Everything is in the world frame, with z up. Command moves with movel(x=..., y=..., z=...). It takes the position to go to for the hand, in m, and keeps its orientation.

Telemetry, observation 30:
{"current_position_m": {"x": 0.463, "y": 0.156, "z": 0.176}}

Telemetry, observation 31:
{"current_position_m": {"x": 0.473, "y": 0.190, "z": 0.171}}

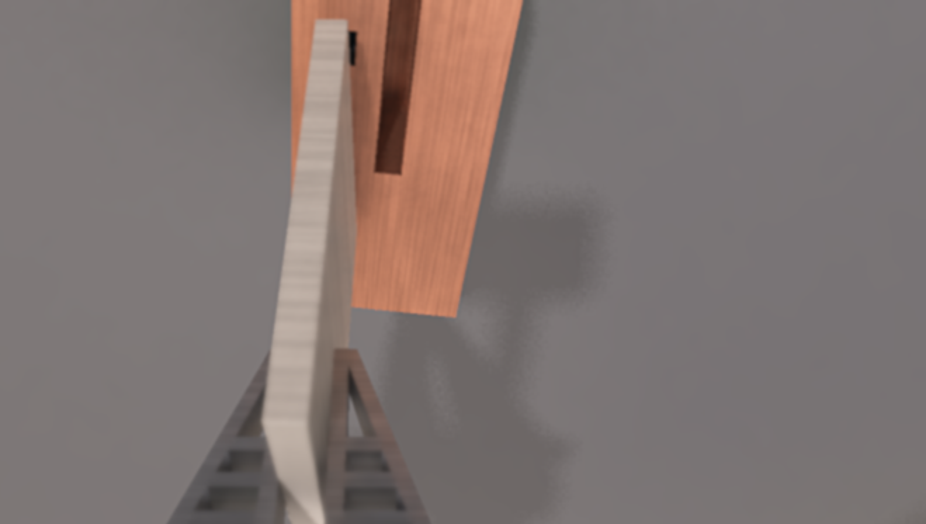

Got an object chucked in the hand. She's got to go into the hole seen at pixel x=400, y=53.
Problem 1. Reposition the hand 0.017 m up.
movel(x=0.473, y=0.190, z=0.188)
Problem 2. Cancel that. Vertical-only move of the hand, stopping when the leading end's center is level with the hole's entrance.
movel(x=0.473, y=0.190, z=0.162)
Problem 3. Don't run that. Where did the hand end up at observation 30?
{"x": 0.463, "y": 0.156, "z": 0.176}
